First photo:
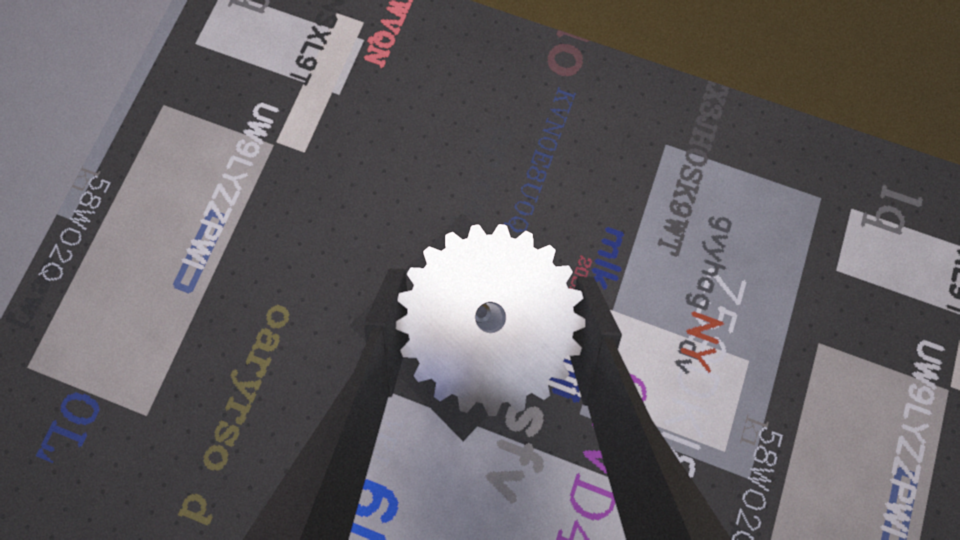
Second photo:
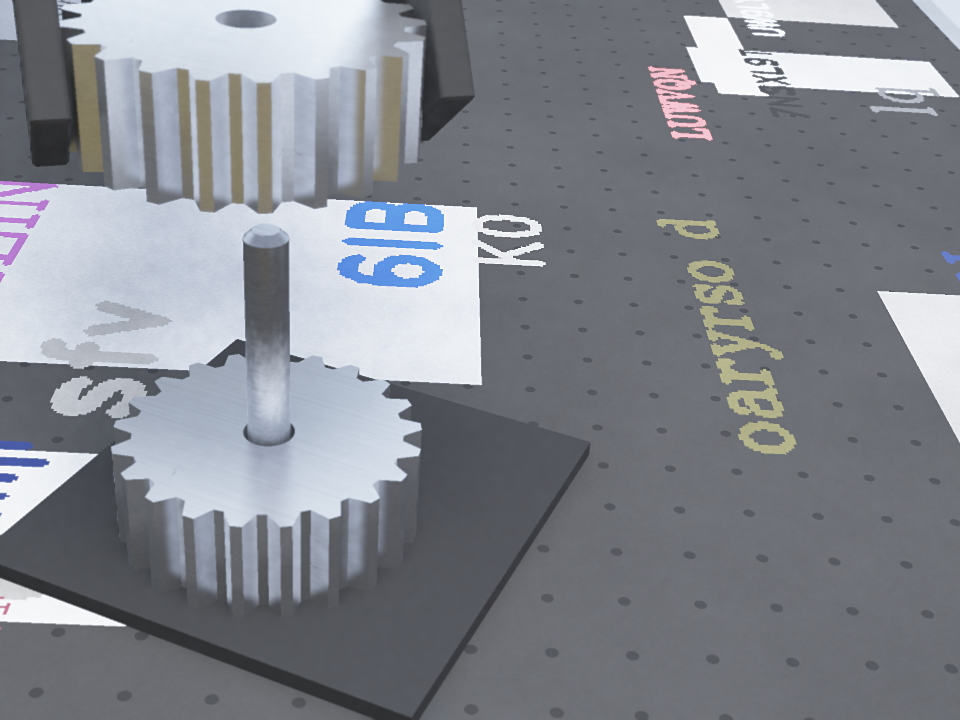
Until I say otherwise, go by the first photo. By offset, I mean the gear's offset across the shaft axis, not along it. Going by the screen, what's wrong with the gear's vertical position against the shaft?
It's low
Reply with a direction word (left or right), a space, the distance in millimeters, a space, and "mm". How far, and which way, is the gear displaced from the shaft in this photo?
right 2.2 mm
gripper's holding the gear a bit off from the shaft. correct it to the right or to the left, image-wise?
to the left
